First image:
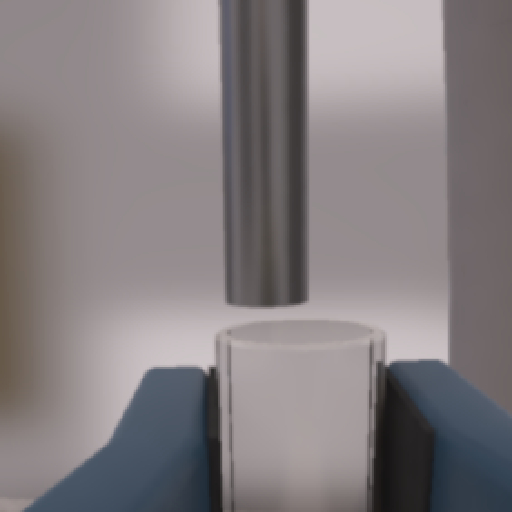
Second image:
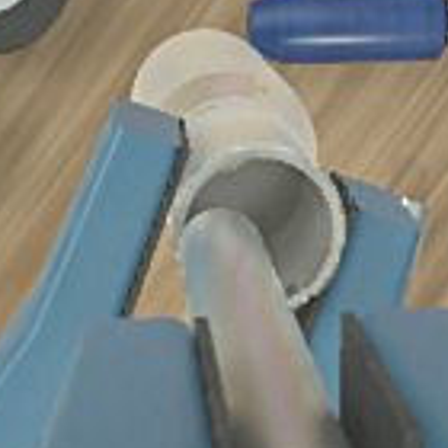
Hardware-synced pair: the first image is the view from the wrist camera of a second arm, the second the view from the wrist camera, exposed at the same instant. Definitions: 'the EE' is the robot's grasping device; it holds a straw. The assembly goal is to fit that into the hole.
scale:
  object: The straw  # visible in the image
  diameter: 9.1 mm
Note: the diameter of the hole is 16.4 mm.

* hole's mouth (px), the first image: (299, 331)
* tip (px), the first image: (266, 301)
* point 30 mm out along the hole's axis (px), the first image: (299, 44)
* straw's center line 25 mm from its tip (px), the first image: (264, 54)
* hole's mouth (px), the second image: (258, 232)
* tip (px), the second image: (220, 250)
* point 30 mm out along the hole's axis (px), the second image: (286, 297)
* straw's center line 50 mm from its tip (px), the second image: (259, 385)
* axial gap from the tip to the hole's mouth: 0.38 cm
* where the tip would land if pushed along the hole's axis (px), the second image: (218, 243)
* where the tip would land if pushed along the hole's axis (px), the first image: (267, 336)

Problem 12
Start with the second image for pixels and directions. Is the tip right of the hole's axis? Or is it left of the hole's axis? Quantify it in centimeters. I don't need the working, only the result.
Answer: left, 0.44 cm

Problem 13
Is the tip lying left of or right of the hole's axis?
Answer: left

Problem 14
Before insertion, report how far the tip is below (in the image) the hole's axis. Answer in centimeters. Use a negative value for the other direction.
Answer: 0.11

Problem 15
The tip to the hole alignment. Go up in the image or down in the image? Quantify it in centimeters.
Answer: up, 0.11 cm
